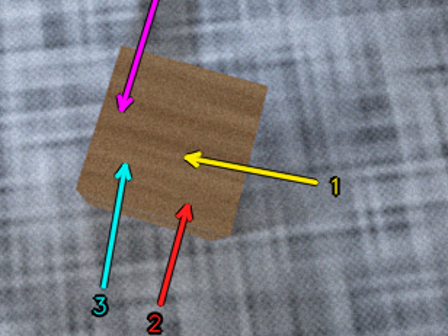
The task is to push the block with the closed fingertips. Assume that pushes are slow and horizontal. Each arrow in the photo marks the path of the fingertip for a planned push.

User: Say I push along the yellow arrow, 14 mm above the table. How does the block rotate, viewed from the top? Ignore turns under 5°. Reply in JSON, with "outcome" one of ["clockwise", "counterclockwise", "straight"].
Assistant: {"outcome": "straight"}

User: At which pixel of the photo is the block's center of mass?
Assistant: (170, 150)

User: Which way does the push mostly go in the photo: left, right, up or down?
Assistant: left
